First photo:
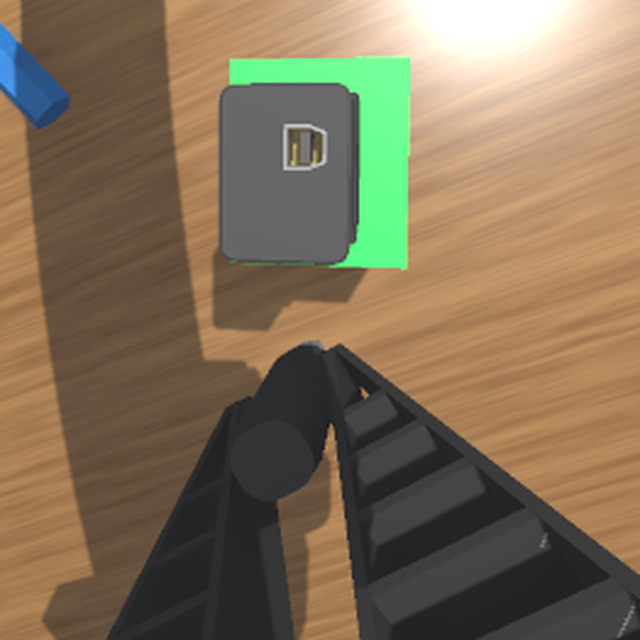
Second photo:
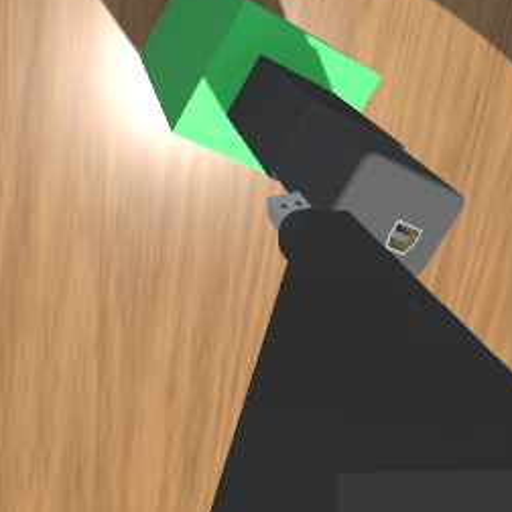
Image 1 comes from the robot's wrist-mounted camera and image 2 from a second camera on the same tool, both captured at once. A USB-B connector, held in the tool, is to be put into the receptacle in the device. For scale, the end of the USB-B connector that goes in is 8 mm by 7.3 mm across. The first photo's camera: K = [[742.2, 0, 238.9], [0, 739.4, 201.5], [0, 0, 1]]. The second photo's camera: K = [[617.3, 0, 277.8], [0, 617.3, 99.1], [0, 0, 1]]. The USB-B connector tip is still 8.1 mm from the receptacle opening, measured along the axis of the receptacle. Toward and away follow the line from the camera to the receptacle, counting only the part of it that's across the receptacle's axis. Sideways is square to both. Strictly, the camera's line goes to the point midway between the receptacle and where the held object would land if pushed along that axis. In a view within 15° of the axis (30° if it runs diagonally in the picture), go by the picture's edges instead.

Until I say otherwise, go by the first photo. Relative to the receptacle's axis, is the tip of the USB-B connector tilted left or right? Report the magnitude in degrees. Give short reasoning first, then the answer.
Tip at x=311, y=360
50 mm back along its center line: x=273, y=454
If it were straight, that would be at x=282, y=466
The difference has a component of 8.9 px left
At about 7.4 px/mm, that's 8.9 / 7.4 = 1.2 mm
Its rear end leans asin(1.2 / 50) = 1° that way, so its tip points right
Answer: 1° right

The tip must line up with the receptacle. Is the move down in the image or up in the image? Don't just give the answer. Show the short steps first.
Tip at x=311, y=360, receptacle at x=304, y=147
Gap along the axis ≈ 8.1 mm
Pushed straight in, it lands at x=314, y=349
Its miss has a component of 201.9 px down in the image
Scale that way ≈ 4.72 px/mm
Offset = 201.9 / 4.72 = 42.8 mm
Answer: Up

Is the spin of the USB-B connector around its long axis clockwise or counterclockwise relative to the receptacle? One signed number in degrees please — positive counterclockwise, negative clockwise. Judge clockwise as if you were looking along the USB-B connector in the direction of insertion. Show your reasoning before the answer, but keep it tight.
Across its tip, its midline runs from x=300, y=343 to x=321, y=377
Matched to the receptacle, that would run from x=311, y=340 to x=311, y=380
So it's rolled about 33° counterclockwise
Answer: +33

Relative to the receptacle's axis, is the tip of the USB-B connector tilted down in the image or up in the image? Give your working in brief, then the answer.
Tip at x=311, y=360
50 mm back along its center line: x=273, y=454
If it were straight, that would be at x=282, y=466
The difference has a component of 10.5 px up in the image
At about 7.18 px/mm, that's 10.5 / 7.18 = 1.5 mm
Its rear end leans asin(1.5 / 50) = 2° that way, so its tip points down in the image
Answer: Down
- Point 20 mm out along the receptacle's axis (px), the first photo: x=295, y=147
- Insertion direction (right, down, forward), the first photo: [0.17, -0.07, 0.98]
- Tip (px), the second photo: x=282, y=207
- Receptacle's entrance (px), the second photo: x=402, y=238
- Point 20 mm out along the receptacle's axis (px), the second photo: x=441, y=279
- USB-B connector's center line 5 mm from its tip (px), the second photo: x=290, y=217
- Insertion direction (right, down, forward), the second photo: [-0.31, -0.31, 0.90]
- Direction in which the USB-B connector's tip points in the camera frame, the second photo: [-0.34, -0.30, 0.89]
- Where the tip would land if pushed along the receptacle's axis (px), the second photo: x=272, y=192

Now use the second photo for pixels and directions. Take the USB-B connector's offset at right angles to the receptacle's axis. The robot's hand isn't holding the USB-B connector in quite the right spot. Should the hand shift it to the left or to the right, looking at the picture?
It should shift it to the right.

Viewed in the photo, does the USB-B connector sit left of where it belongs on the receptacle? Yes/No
Yes
